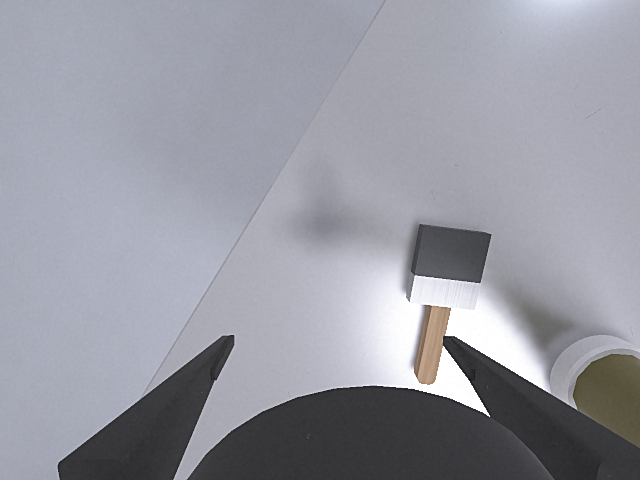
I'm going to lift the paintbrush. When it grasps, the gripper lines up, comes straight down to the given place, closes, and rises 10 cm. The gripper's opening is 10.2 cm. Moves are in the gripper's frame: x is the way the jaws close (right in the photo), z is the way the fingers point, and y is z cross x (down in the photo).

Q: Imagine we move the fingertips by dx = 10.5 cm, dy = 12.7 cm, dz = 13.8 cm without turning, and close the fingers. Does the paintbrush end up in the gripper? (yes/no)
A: no
